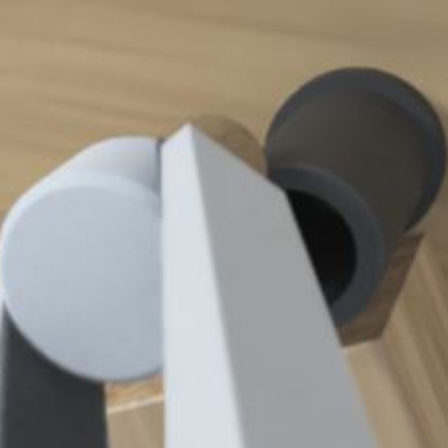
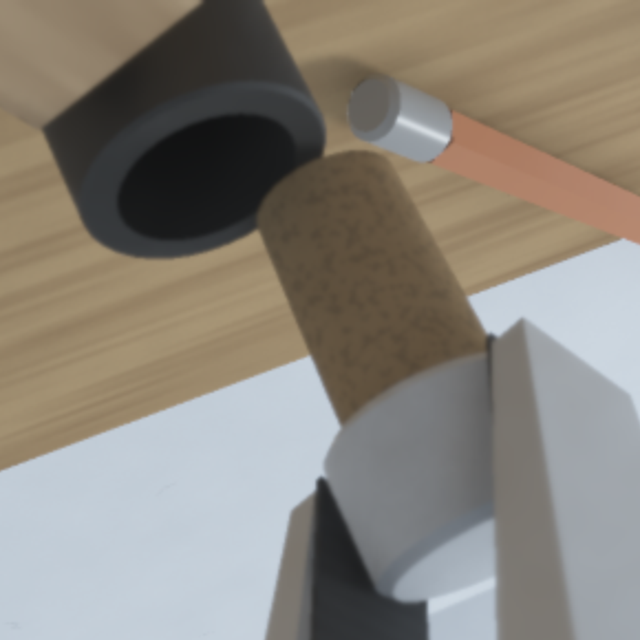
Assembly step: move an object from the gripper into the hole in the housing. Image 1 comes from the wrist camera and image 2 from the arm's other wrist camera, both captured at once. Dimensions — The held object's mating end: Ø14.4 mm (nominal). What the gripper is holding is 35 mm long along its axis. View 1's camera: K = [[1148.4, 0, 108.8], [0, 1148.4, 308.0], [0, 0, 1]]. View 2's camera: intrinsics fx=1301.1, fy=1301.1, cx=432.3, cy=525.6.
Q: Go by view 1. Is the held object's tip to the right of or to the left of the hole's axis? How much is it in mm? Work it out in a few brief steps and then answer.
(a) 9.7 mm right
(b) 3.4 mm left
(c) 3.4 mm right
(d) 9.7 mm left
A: Tip at [210, 170], hole at [290, 252]
Gap along the axis ≈ 0.3 mm
Pushed straight in, it lands at [211, 169]
Its miss has a component of 83.8 px to the left
Scale that way ≈ 8.62 px/mm
Offset = 83.8 / 8.62 = 9.7 mm
=> d
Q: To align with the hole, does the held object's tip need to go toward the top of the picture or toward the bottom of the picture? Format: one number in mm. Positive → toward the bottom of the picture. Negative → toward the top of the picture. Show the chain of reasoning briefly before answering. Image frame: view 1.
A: Tip at [210, 170], hole at [290, 252]
Gap along the axis ≈ 0.3 mm
Pushed straight in, it lands at [211, 169]
Its miss has a component of 72.4 px toward the top of the picture
Scale that way ≈ 8.3 px/mm
Offset = 72.4 / 8.3 = 8.7 mm
=> +8.7
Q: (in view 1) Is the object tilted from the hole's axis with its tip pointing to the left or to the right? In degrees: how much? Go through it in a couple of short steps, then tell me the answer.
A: Tip at [210, 170]
30 mm back along its center line: [116, 264]
If it were straight, that would be at [111, 267]
The difference has a component of 4.2 px to the right
At about 10.33 px/mm, that's 4.2 / 10.33 = 0.4 mm
Its tail end leans asin(0.4 / 30) = 1° that way, so its tip points to the left
=> left, 1 degree
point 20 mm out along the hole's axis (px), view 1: [241, 325]
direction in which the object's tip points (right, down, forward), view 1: [0.36, -0.39, 0.85]
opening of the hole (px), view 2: [208, 180]
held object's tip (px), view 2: [326, 200]
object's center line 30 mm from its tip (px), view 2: [469, 495]
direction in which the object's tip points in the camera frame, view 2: [-0.41, -0.87, 0.27]
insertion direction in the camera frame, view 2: [-0.42, -0.86, 0.28]
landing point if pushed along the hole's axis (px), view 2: [325, 197]
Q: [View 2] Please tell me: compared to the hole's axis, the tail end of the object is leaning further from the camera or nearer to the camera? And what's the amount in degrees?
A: further, 1 degree
